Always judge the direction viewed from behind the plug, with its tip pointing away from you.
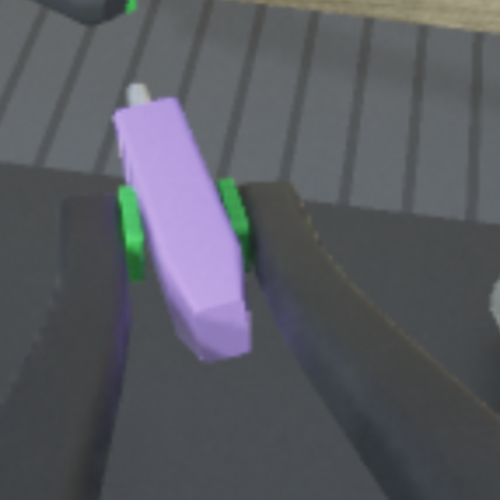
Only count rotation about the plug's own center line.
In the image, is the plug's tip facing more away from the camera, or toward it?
away
